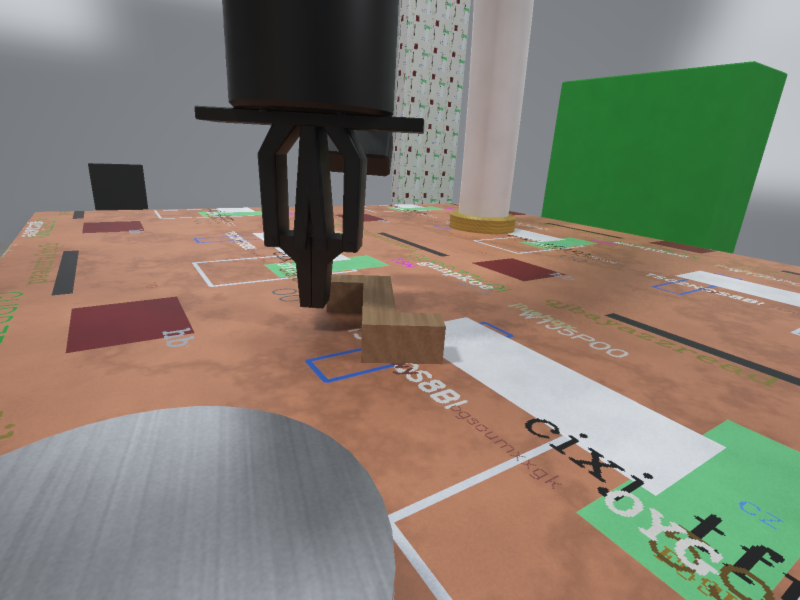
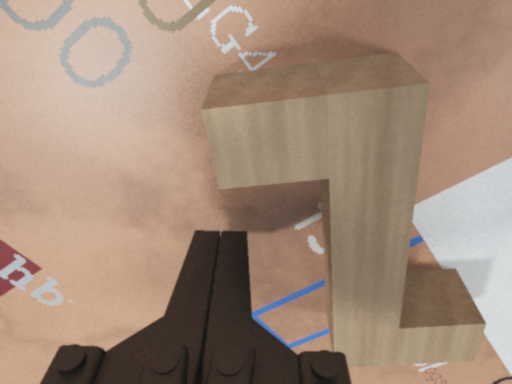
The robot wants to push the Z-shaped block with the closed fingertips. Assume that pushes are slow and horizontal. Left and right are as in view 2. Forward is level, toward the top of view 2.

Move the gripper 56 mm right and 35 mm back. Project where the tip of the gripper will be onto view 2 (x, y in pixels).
(416, 343)

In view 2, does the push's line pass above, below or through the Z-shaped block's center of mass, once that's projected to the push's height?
Below it

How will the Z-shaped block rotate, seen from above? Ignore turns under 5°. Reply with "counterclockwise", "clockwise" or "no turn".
counterclockwise

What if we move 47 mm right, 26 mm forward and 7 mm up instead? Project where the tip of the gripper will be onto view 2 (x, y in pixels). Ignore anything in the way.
(457, 187)

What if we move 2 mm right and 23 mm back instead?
(233, 313)
